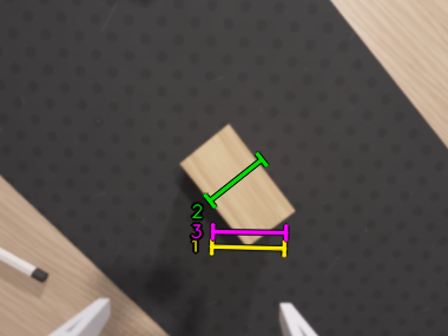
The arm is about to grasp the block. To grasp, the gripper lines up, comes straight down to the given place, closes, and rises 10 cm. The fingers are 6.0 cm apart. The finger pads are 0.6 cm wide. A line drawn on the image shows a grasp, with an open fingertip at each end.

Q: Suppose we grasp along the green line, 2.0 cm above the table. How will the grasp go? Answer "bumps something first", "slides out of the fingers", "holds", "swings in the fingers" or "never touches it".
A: holds
